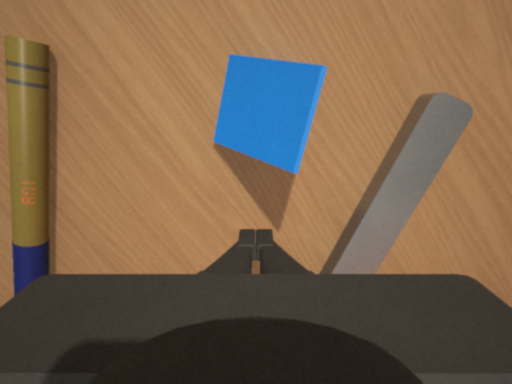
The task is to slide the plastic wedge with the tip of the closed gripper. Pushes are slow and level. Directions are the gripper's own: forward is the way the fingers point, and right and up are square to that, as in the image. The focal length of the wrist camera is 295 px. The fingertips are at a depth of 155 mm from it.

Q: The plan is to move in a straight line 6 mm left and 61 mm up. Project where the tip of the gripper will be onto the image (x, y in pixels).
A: (242, 117)

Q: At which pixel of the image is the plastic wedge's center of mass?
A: (272, 112)

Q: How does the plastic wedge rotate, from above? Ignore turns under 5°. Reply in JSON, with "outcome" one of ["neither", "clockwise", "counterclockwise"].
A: {"outcome": "clockwise"}
